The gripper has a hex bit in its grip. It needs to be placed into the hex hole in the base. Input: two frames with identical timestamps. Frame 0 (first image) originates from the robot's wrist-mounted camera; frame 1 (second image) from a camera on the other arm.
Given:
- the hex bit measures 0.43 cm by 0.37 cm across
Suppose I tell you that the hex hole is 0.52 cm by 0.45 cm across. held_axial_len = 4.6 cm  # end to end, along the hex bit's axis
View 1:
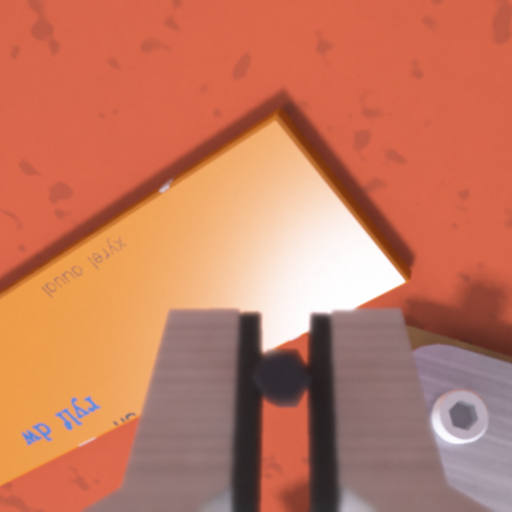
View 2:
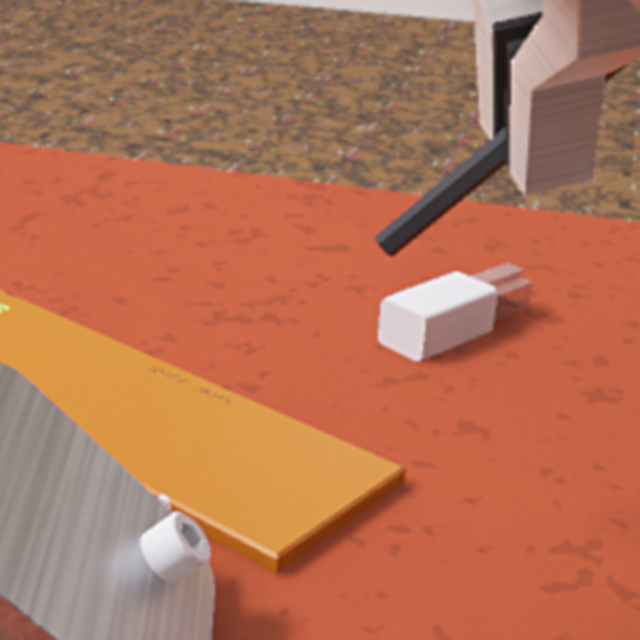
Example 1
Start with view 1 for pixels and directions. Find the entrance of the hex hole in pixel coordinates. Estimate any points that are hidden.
[463, 415]
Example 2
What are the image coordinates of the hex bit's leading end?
[287, 391]
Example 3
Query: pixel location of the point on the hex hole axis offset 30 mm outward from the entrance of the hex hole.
[504, 404]
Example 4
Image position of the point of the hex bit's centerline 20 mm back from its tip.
[286, 386]
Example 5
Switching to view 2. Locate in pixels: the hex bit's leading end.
[382, 247]
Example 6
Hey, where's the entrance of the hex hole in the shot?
[192, 536]
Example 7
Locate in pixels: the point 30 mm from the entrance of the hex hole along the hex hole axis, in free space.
[351, 425]
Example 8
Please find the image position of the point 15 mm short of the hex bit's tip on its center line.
[460, 183]
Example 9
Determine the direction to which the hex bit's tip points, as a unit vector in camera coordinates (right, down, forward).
[-0.74, 0.57, 0.37]
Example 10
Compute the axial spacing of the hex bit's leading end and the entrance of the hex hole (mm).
44
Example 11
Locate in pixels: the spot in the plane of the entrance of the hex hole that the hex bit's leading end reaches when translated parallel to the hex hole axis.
[171, 407]
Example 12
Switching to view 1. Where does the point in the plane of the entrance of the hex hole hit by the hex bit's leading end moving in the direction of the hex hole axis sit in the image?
[288, 411]
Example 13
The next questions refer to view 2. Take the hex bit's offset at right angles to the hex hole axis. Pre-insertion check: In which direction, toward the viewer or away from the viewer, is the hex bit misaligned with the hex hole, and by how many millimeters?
Away from the viewer, 23 mm
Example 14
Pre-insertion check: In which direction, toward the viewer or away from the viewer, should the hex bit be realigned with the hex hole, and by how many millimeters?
Toward the viewer, 23 mm
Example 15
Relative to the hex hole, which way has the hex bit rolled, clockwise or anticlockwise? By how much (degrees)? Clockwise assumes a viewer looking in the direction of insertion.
17° anticlockwise
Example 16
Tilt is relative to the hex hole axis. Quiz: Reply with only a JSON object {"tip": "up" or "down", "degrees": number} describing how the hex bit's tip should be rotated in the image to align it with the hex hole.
{"tip": "up", "degrees": 2}
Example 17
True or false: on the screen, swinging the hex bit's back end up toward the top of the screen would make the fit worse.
True
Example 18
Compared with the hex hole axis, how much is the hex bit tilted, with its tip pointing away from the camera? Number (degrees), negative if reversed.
+1
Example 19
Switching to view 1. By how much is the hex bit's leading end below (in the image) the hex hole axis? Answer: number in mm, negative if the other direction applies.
-1
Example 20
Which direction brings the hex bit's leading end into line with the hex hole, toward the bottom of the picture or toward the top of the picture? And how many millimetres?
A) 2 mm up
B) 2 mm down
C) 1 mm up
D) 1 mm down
D
